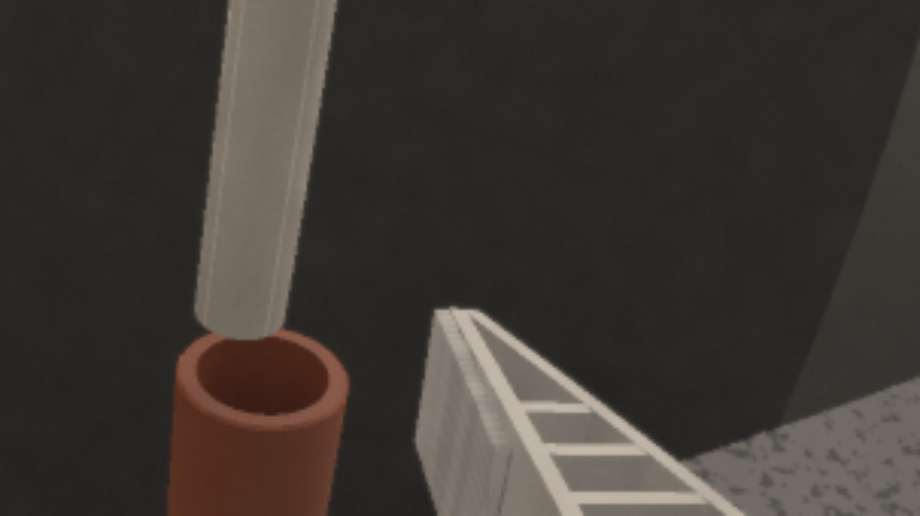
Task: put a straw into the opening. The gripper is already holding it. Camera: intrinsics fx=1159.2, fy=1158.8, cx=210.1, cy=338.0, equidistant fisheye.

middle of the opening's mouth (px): (262, 373)
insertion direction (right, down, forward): [-0.07, 0.82, 0.57]

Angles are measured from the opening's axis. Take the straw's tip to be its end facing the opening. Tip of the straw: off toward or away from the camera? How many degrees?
Away, 2°

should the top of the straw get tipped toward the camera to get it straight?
no

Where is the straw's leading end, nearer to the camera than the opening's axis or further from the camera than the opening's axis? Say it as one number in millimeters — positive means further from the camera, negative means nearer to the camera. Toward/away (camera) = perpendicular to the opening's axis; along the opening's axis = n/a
-4

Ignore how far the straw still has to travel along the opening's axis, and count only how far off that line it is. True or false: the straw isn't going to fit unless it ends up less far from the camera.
False
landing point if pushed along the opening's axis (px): (232, 388)
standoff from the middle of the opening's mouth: 11 mm
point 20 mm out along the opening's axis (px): (279, 228)
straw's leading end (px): (239, 312)
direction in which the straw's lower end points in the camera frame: [-0.10, 0.79, 0.60]

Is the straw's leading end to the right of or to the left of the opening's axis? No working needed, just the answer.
left

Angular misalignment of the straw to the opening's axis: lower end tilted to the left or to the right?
left
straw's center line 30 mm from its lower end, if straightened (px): (262, 62)
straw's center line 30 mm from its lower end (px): (273, 67)
